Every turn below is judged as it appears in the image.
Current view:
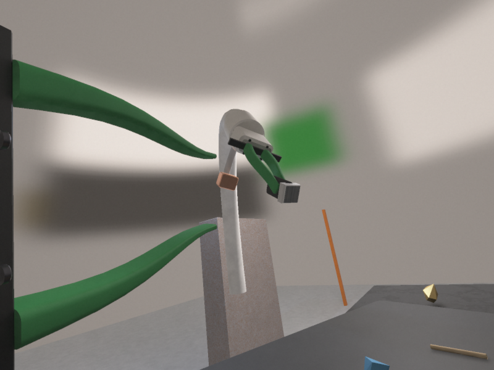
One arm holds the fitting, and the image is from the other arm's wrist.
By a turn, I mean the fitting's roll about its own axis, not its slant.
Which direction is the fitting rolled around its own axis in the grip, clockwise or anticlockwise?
Anticlockwise
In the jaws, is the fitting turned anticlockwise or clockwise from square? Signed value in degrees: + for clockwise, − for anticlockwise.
-13
